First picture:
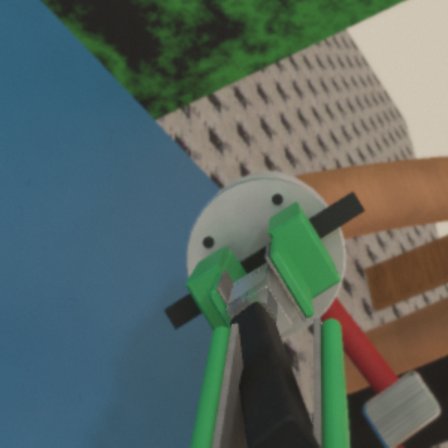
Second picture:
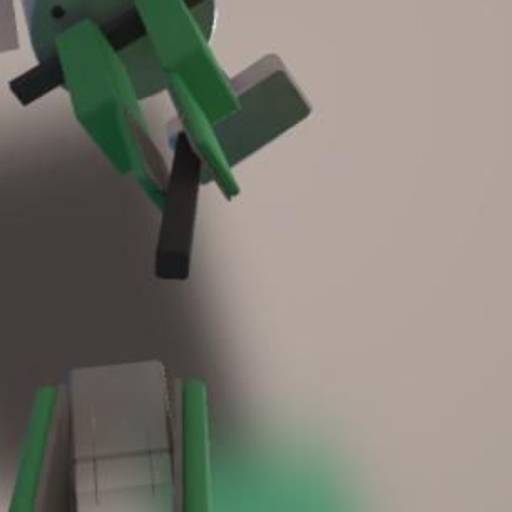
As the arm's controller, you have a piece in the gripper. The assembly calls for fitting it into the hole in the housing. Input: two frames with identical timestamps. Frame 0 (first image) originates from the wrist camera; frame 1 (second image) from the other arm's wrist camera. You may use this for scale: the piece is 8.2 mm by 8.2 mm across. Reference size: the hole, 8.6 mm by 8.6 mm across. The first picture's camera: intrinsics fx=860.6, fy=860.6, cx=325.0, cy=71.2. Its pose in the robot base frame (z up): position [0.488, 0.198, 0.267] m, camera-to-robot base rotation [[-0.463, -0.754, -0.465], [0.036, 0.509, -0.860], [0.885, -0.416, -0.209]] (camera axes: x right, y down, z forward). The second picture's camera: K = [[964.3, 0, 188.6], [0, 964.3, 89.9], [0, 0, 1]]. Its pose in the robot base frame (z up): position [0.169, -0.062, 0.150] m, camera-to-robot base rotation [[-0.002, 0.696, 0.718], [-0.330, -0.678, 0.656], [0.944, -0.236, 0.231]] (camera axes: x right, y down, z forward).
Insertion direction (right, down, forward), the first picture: [-0.02, -0.09, 1.00]
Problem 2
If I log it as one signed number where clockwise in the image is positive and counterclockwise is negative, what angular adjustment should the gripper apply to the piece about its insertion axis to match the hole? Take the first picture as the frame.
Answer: 4°
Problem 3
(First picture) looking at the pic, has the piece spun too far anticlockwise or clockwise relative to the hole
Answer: anticlockwise
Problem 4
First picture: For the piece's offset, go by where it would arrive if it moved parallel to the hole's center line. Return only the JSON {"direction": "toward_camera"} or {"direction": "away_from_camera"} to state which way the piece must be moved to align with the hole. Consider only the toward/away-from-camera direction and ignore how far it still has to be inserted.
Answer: {"direction": "away_from_camera"}
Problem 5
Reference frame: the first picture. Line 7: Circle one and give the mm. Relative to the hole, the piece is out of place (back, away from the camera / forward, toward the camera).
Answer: Forward, toward the camera, 25 mm
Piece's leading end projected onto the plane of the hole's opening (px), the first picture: (266, 237)
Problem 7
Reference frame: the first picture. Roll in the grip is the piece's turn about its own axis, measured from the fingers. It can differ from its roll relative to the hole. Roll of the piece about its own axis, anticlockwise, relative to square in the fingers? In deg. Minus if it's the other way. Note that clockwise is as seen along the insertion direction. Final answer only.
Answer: 32
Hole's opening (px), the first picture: (259, 319)
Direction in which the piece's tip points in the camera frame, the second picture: [-0.06, 0.34, -0.94]
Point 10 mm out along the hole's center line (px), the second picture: (115, 361)
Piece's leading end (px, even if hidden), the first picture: (253, 324)
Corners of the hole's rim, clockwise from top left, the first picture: (239, 314), (263, 300), (278, 323), (254, 337)
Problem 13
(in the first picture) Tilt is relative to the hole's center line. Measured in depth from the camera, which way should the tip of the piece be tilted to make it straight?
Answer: Toward the camera
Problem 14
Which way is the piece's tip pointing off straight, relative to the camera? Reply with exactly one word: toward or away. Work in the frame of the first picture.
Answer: away
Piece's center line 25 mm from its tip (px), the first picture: (261, 355)
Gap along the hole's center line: 68 mm
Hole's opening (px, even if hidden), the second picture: (118, 400)
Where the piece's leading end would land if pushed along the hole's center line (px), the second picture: (211, 481)
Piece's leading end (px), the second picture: (172, 265)
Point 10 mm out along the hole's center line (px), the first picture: (257, 332)
